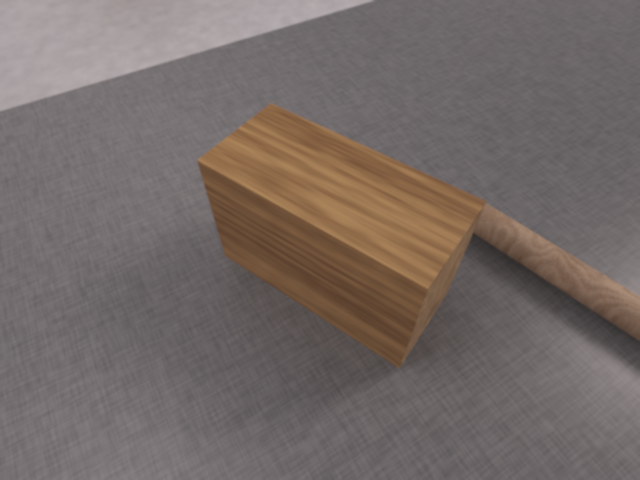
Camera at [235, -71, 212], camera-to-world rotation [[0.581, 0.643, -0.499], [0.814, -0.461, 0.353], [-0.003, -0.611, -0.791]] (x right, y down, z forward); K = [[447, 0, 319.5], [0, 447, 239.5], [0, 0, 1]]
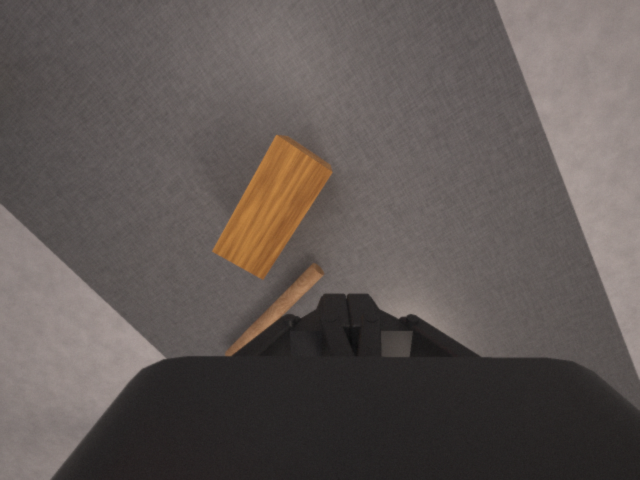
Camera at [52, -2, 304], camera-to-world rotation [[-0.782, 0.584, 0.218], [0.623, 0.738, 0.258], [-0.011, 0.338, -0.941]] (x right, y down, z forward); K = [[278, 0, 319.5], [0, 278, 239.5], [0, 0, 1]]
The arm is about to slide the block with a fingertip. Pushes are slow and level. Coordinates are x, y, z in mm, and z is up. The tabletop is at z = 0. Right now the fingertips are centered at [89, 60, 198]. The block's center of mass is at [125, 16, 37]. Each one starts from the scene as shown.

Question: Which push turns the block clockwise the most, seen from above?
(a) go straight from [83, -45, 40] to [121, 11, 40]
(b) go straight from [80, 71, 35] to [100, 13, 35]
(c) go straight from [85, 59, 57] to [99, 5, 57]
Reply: (a)

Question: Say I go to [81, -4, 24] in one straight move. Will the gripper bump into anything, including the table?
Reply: Yes.

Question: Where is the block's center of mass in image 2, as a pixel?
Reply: [276, 204]

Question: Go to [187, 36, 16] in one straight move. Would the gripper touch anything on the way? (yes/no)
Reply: yes

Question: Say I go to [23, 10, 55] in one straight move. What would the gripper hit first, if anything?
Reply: Nothing

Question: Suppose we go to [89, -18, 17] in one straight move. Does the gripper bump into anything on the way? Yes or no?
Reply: Yes
